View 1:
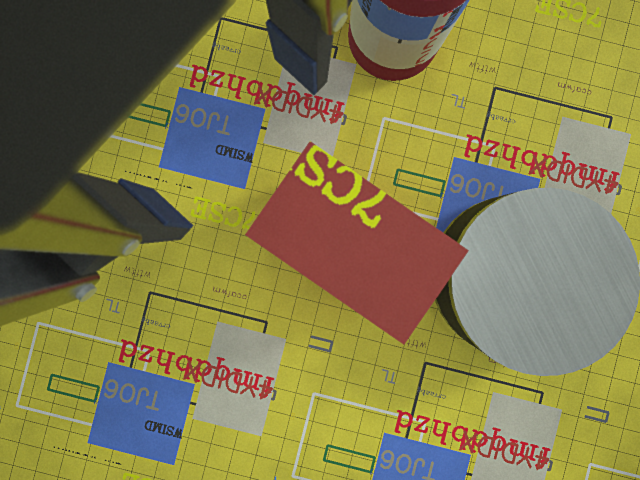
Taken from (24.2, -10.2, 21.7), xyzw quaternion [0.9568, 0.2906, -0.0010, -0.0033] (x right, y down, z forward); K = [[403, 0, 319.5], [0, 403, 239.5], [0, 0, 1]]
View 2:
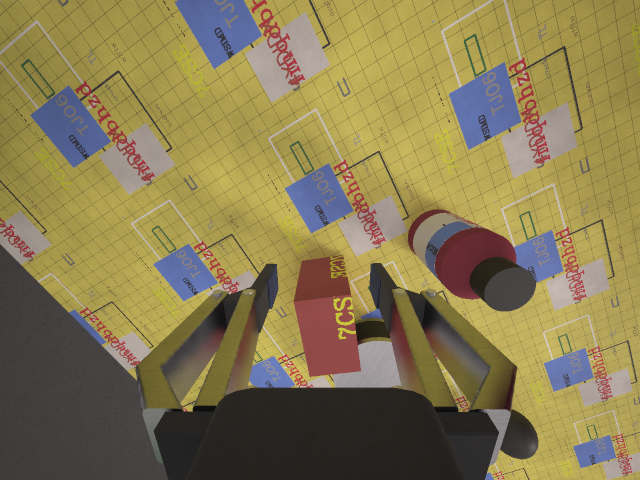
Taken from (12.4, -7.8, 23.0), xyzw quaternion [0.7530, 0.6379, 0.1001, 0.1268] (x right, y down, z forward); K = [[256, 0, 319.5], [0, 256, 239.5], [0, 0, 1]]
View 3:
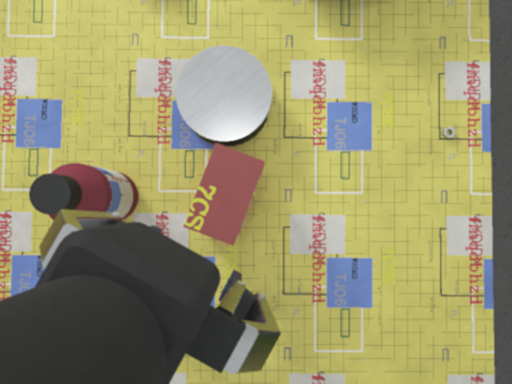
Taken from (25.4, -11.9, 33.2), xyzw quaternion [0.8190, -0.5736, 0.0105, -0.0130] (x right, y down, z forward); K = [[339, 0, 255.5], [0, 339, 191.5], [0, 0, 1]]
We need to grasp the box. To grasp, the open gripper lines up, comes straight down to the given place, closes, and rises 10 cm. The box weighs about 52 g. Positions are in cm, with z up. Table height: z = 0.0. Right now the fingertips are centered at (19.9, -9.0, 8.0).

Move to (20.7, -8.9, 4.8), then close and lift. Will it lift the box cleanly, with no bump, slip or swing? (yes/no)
no
